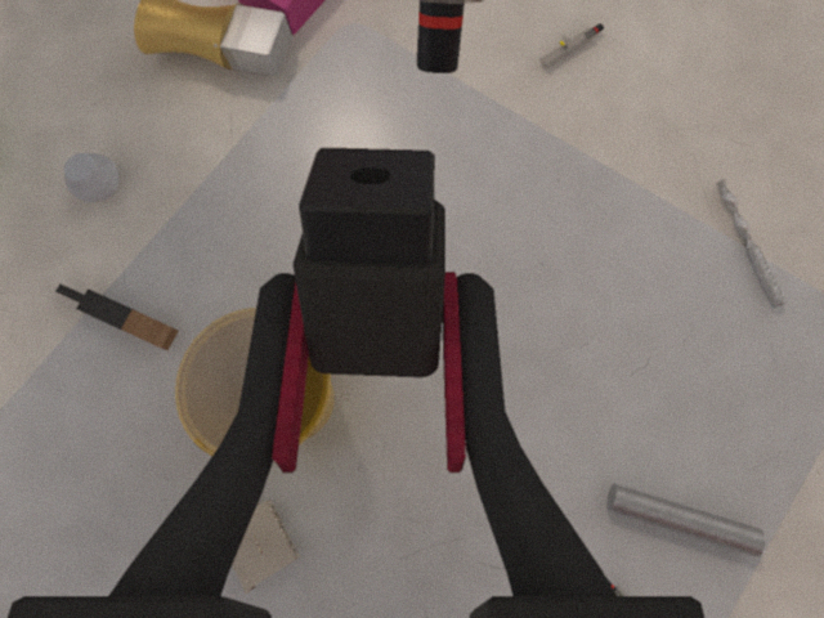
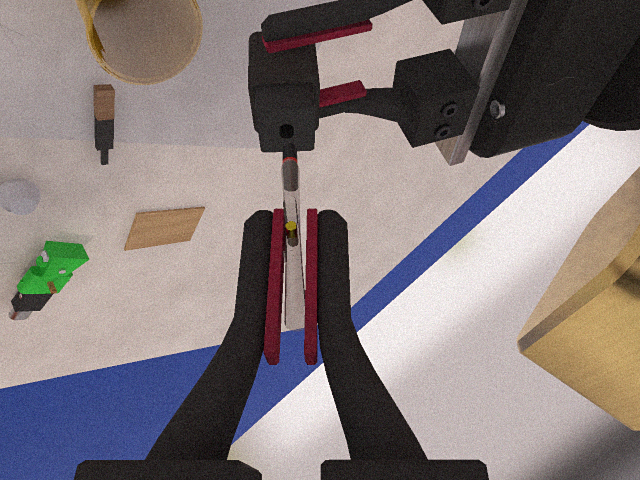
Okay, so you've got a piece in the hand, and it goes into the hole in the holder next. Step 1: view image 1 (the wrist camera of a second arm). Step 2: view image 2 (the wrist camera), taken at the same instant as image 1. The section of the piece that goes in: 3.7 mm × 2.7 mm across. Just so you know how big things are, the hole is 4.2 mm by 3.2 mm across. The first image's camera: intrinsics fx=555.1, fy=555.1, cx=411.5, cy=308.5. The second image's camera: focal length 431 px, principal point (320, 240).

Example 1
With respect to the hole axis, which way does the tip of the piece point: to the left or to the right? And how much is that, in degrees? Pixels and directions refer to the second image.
Right, 1 deg

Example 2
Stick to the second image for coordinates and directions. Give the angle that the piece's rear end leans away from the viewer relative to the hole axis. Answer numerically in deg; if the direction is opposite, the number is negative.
-2

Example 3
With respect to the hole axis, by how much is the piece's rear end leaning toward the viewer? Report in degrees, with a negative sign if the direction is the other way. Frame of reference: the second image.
2

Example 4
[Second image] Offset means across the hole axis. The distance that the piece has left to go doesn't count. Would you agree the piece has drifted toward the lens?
Yes

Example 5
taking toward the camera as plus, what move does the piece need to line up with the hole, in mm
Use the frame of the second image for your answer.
-6.3 mm
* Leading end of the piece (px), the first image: (437, 67)
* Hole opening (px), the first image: (370, 175)
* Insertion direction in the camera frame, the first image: [-0.01, 0.72, 0.70]
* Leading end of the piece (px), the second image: (289, 149)
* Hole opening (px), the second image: (286, 131)
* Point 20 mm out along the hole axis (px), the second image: (290, 208)
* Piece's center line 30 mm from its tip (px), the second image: (295, 295)
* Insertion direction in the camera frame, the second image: [-0.07, -0.85, 0.52]
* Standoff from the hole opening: 11.2 mm
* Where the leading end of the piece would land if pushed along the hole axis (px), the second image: (287, 108)
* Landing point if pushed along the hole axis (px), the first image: (432, 180)

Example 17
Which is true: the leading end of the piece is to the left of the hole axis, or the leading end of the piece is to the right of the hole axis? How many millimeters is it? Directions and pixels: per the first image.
Right, 6.3 mm
